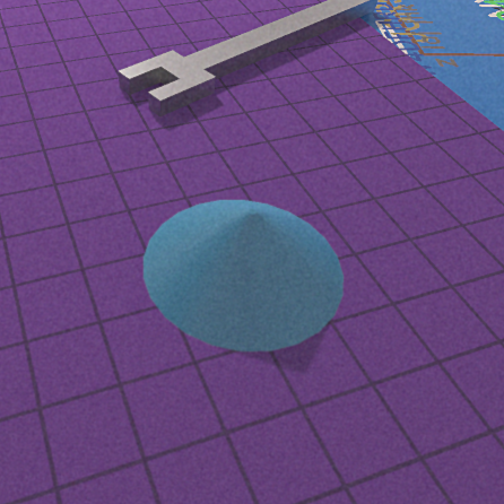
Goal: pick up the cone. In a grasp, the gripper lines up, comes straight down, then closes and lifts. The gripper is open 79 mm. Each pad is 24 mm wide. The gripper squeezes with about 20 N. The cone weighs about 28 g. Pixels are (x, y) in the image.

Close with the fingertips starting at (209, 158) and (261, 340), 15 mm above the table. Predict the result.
It slips out of the fingers as they lift.
